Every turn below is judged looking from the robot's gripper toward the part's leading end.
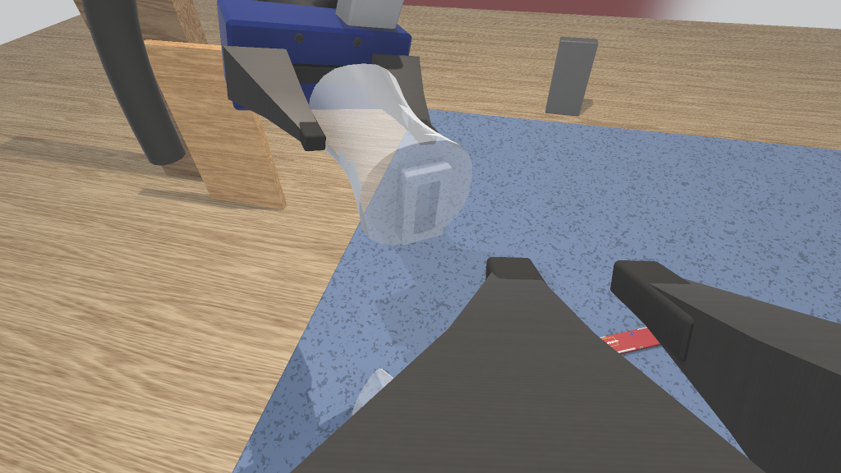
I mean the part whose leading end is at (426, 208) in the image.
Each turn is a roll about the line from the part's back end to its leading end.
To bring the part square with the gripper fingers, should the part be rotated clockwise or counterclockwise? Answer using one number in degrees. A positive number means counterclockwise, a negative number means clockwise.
+7
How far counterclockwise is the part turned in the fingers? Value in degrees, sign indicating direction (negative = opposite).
-7
